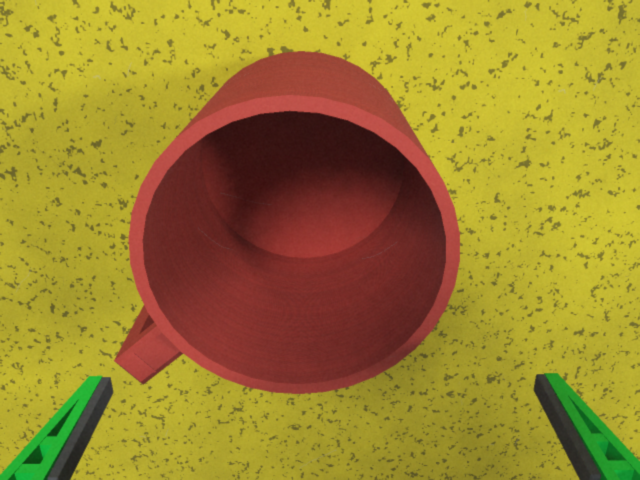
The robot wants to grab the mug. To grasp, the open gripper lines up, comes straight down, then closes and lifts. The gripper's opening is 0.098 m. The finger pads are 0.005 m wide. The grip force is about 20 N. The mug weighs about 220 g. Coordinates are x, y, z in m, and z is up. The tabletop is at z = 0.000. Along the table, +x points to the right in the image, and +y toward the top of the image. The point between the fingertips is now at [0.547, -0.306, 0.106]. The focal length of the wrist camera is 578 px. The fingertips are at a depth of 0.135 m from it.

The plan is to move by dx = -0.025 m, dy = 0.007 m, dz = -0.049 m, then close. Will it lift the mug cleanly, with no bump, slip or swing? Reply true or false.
false

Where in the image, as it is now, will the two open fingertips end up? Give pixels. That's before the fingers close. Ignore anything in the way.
[81, 262] and [402, 260]

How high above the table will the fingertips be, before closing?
0.057 m
